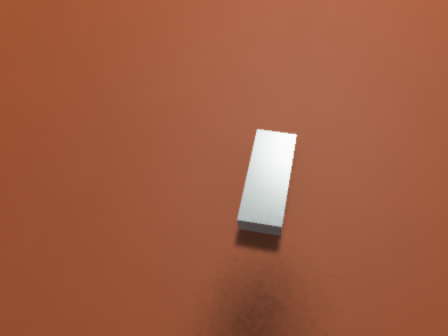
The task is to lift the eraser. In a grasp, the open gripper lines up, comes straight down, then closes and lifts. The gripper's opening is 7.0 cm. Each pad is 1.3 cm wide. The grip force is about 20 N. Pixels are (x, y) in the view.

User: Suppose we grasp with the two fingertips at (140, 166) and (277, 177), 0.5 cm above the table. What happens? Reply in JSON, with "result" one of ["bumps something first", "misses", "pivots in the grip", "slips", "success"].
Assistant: {"result": "bumps something first"}
